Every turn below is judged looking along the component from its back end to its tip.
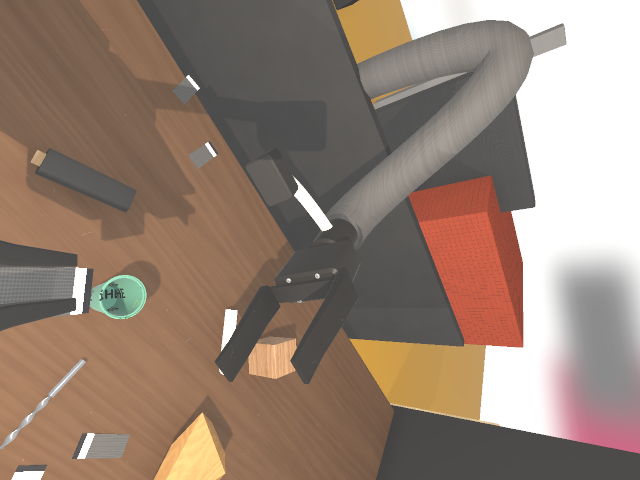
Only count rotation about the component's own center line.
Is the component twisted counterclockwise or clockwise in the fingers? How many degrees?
clockwise, 3°
